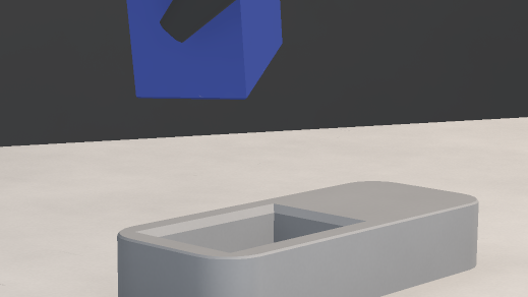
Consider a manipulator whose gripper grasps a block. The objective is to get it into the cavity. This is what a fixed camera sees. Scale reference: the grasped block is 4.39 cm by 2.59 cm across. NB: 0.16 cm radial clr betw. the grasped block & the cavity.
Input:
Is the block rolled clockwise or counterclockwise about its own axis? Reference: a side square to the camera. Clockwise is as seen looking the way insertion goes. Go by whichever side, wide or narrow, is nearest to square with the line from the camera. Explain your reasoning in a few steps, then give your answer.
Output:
Across its bottom, its midline runs from (163, 70) to (263, 71)
Square to the camera, that would run from (161, 74) to (264, 67)
So it's rolled about 14° clockwise
So: clockwise
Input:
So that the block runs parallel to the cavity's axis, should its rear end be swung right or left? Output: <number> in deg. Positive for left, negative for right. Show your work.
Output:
Bottom at (213, 70)
10 mm back along its center line: (210, 30)
If it were straight, that would be at (213, 29)
The difference has a component of 2.9 px left
At about 4.18 px/mm, that's 2.9 / 4.18 = 0.7 mm
Its rear end leans asin(0.7 / 10) = 4° that way, so its bottom points right
So: -4
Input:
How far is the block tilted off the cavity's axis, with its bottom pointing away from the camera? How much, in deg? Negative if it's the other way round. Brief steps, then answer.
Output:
If it were straight, the block would be seen about 84° from end-on
It's seen about 73° from end-on
Its rear end leans 84 - 73 = 11° toward the camera, so its bottom points away from the camera
So: 11
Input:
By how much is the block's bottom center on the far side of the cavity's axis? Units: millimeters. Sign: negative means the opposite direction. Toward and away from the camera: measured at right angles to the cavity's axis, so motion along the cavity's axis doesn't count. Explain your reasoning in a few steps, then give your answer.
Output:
Bottom at (213, 70), cavity at (253, 226)
Gap along the axis ≈ 40.7 mm
Pushed straight in, it lands at (213, 234)
Its miss has a component of 8.0 px toward the camera
Scale that way ≈ 0.85 px/mm
Offset = 8.0 / 0.85 = 9.4 mm
So: -9.4
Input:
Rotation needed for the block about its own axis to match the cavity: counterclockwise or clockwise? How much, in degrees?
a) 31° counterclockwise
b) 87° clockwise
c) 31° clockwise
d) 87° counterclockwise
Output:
c
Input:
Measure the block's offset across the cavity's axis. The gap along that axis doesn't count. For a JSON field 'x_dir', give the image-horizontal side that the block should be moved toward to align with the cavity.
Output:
right
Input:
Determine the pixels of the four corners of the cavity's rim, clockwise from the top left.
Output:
(146, 231), (274, 205), (355, 221), (229, 250)
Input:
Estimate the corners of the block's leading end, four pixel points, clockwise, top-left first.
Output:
(185, 45), (280, 45), (245, 99), (139, 98)
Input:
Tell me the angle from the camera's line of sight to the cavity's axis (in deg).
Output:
78°
